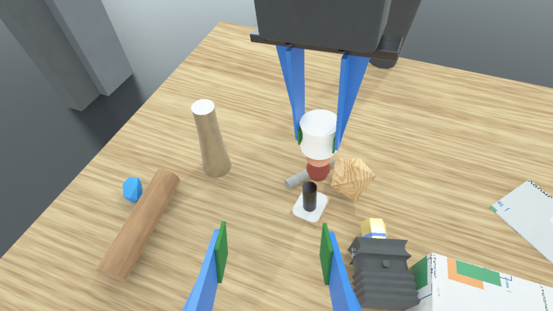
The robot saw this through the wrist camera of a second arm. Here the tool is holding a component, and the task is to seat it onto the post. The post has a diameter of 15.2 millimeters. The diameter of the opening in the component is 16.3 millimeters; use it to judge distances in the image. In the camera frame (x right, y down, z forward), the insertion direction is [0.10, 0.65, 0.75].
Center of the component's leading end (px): (317, 173)
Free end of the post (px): (309, 187)
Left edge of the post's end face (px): (302, 187)
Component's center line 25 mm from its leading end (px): (318, 158)
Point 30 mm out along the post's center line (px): (309, 169)
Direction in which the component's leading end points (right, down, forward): [0.10, 0.65, 0.75]
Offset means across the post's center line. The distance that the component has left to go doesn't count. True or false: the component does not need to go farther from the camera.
True
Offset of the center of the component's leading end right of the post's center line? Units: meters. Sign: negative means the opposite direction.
0.008
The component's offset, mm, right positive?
8 mm
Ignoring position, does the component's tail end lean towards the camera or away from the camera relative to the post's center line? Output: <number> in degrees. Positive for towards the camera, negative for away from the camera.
0
